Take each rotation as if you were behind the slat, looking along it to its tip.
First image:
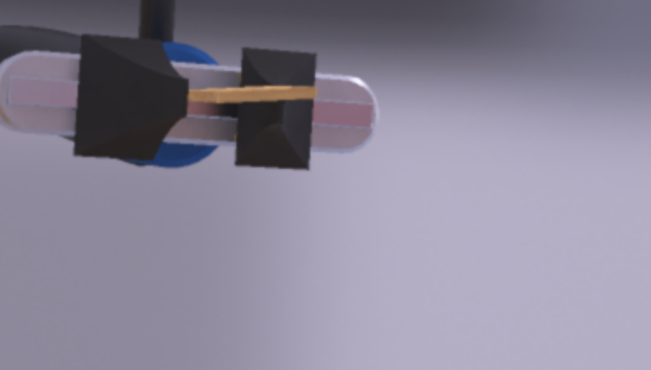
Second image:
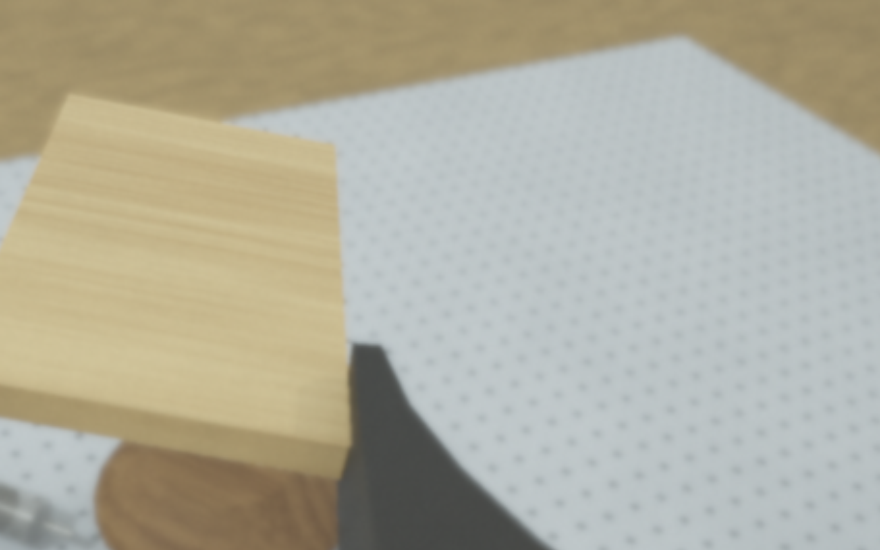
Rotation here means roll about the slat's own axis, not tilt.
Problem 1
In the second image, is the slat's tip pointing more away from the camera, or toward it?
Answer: away

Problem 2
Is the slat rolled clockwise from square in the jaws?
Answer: yes

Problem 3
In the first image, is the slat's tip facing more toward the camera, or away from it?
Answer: toward
